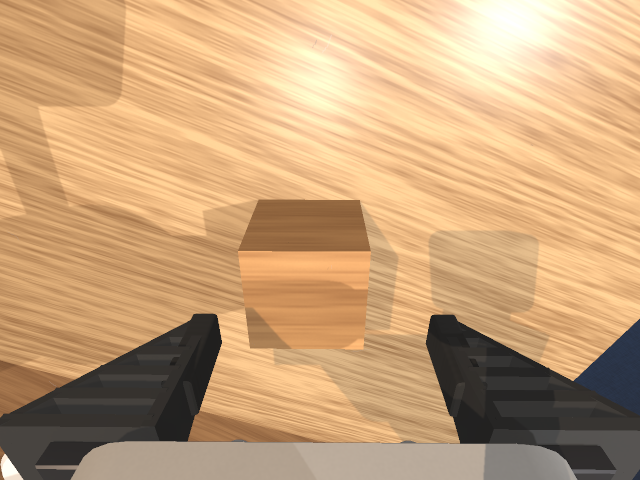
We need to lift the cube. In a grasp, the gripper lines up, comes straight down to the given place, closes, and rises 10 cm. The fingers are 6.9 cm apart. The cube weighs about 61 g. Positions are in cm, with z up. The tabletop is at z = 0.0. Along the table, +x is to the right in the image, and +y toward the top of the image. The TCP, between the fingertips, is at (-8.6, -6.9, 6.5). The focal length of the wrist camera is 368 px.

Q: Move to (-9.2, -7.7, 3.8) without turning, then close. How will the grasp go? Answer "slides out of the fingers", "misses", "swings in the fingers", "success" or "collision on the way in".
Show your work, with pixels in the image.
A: Open fingertips: (223, 297) and (393, 297)
Their height above the table: 3.8 cm
Way in: clear.
The fingers overlap it by 0.9 cm from their tips.
Width at the pads: 4.6 cm
Once gripped, the pads press on it head-on.
Weight: about 61 g
Center of mass: (307, 270), 0.4 cm horizontally from the middle of where it's gripped
The pads can hold that.
Answer: success
